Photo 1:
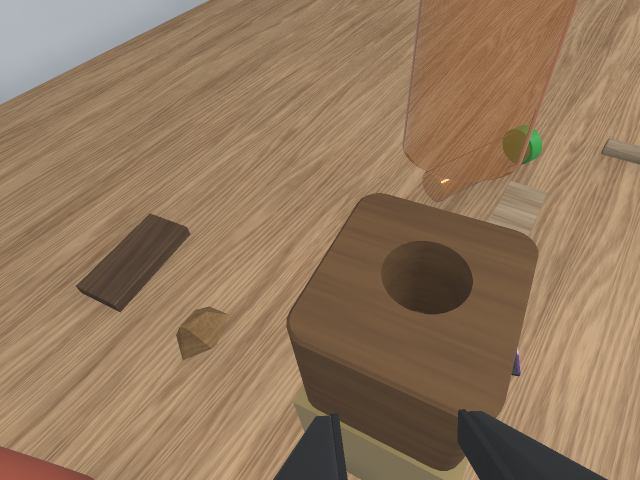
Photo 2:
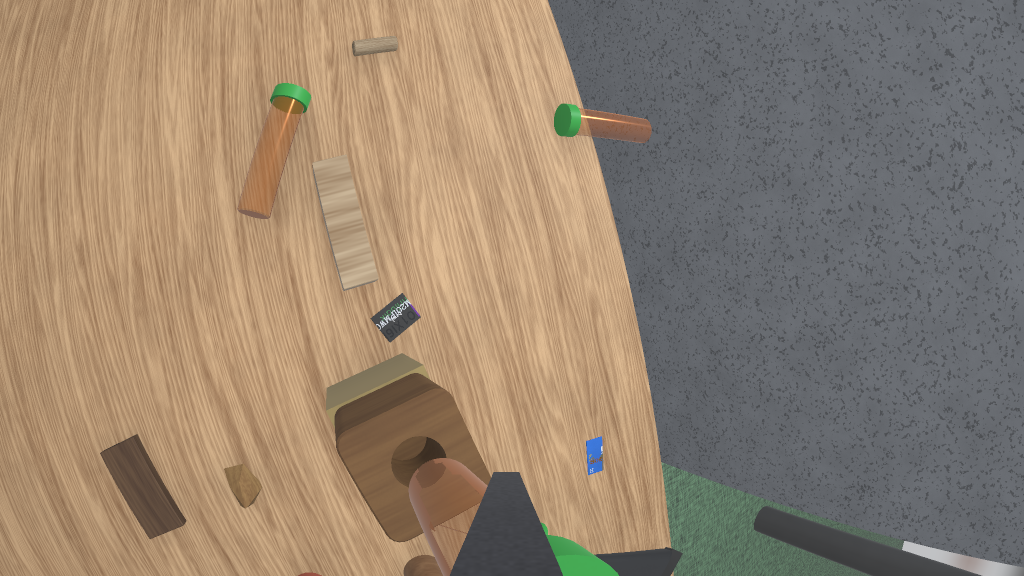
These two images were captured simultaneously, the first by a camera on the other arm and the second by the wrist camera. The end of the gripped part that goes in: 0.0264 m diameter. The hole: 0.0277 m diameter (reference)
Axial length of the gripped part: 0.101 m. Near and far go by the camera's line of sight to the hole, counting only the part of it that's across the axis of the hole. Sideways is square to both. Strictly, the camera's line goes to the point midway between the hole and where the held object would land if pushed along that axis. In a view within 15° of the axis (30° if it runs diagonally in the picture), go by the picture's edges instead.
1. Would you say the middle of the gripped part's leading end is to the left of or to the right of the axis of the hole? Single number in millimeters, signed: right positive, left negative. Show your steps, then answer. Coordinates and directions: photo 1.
Leading end at [459, 152], hole at [426, 275]
Gap along the axis ≈ 44.6 mm
Pushed straight in, it lands at [434, 267]
Its miss has a component of 6.2 px right
Scale that way ≈ 3.33 px/mm
Offset = 6.2 / 3.33 = 1.9 mm
Final answer: 1.9
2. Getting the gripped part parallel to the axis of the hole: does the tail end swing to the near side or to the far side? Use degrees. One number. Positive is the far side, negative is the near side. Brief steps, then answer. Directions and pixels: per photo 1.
If it were straight, the gripped part would be seen about 53° from end-on
It's seen about 61° from end-on
Its tail end leans 61 - 53 = 8° to the far side, so its leading end points to the near side
Final answer: -8
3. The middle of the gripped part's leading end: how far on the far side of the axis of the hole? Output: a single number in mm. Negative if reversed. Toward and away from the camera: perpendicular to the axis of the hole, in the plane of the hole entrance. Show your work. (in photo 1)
Photo 1: leading end at [459, 152], hole at [426, 275]
Photo 2: leading end at [442, 489], hole at [419, 463]
Let g be the gap along the axis, d the offset away from photo 1's camera, and s the offset to the right in photo 1
s ≈ 1.9 mm
In photo 1 it looks 29.3 mm out along the axis: 0.59 g + 0.81 d - 0.01 s = 29.3
In photo 2 it looks 13.6 mm out along the axis: 0.38 g - 0.92 d - 0.06 s = 13.6
Solving: g = 44.8 mm, d = 3.6 mm
Final answer: 3.6
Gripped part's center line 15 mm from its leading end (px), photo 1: [474, 87]
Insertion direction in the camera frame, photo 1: [0.08, 0.64, 0.76]
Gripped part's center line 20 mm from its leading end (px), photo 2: [453, 505]
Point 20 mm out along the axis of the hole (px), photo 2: [428, 477]
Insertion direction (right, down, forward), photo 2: [-0.39, 0.04, 0.92]
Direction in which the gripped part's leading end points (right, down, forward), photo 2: [-0.33, 0.16, 0.93]
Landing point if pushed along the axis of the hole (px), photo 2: [418, 455]
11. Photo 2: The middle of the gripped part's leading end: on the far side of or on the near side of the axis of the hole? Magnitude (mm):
Near side, 3.7 mm
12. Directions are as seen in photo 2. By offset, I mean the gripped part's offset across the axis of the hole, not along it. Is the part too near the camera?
Yes
